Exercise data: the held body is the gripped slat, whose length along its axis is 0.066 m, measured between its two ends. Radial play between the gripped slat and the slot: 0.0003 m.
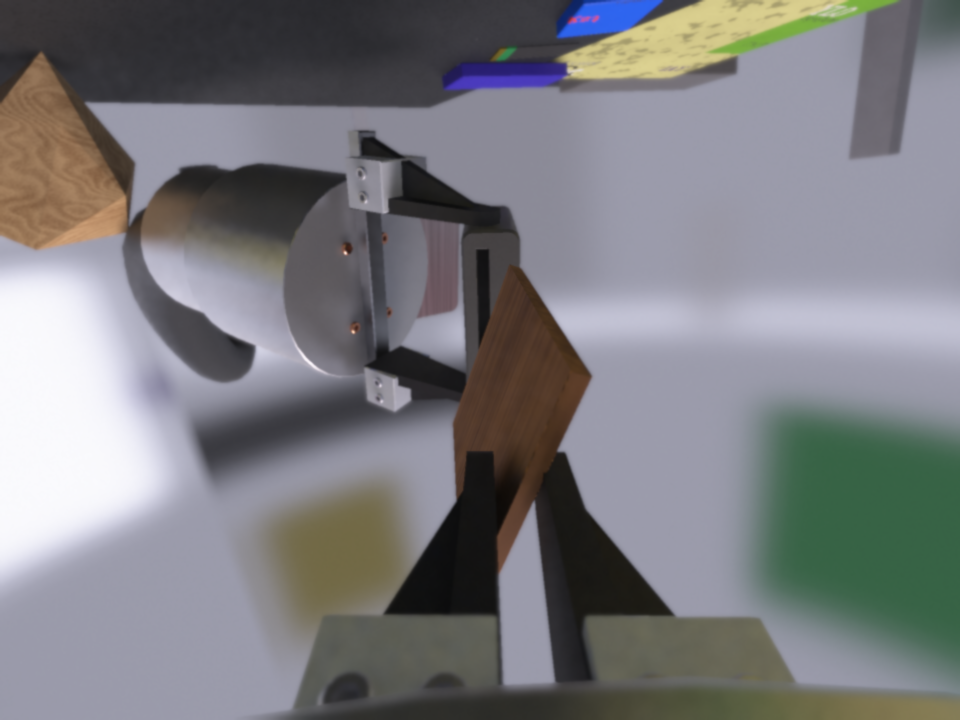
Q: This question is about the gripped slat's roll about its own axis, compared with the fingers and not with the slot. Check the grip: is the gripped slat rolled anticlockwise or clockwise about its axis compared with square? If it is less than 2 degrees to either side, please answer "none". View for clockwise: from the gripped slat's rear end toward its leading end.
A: clockwise
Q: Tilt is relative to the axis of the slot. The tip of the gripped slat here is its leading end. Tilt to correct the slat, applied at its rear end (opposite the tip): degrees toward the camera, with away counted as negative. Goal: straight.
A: -1.5°
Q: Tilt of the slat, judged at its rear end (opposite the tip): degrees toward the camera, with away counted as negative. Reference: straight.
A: 1.5°
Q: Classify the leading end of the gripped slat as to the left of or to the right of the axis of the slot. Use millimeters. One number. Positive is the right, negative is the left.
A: 0.1
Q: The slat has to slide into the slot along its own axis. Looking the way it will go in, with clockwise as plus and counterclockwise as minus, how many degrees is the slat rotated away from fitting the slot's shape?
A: +20.0°
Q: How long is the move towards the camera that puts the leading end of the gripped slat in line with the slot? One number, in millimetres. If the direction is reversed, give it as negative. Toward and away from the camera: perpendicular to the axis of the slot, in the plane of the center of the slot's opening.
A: -3.4
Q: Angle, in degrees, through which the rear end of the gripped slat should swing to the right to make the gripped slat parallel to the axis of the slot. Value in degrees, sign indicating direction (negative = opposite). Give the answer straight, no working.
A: -4.7
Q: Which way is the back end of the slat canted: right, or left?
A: It's canted right.
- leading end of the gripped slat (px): (484, 350)
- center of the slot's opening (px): (484, 324)
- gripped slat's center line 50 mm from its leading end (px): (506, 452)
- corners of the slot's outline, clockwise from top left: (475, 249), (488, 248), (491, 390), (479, 390)
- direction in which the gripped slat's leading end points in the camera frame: [-0.08, -0.41, 0.91]
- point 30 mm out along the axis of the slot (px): (484, 362)
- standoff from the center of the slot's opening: 28.6 mm
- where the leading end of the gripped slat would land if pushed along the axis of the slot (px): (484, 315)
